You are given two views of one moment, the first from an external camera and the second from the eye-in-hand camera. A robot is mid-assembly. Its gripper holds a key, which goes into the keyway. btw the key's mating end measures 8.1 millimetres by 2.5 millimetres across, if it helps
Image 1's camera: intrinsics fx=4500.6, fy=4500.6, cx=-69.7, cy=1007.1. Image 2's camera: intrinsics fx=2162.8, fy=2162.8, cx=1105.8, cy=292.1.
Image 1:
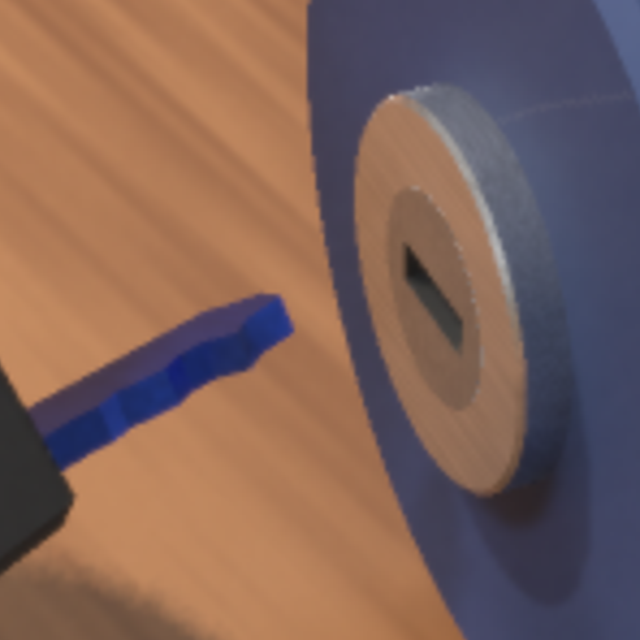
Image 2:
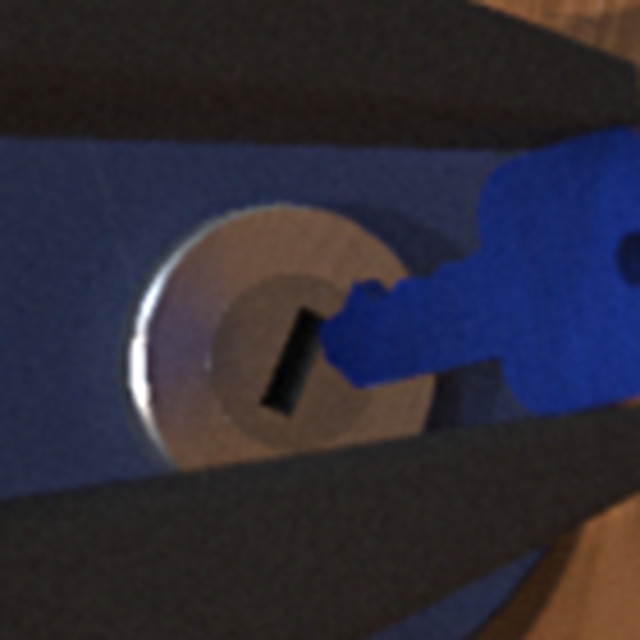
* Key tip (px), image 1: (279, 312)
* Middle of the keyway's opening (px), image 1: (433, 299)
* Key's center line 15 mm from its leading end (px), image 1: (74, 424)
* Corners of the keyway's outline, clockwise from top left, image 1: (405, 240), (463, 320), (461, 358), (404, 278)
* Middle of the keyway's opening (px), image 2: (295, 361)
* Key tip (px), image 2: (334, 341)
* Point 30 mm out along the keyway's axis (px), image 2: (498, 350)
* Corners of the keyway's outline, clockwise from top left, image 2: (300, 305), (332, 320), (291, 418), (258, 404)
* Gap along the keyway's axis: 10.5 mm
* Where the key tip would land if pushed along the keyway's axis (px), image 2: (269, 345)
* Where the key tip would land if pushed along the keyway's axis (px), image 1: (436, 269)
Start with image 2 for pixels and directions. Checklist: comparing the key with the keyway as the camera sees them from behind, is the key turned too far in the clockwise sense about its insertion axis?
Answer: No
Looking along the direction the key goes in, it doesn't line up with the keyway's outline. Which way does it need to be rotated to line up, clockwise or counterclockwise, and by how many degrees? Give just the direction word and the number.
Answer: clockwise 30
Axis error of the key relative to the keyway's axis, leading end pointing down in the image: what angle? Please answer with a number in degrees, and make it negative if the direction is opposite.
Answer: +7
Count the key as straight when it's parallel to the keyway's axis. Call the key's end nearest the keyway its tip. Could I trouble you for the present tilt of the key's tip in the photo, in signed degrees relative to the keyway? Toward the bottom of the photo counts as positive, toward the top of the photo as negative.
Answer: +7°
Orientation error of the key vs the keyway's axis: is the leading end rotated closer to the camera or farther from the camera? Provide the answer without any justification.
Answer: Closer
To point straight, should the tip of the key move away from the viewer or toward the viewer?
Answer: away
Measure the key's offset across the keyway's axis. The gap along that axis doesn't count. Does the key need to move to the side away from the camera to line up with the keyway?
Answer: Yes
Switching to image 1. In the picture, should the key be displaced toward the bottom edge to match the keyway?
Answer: Yes
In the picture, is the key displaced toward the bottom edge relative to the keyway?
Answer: No
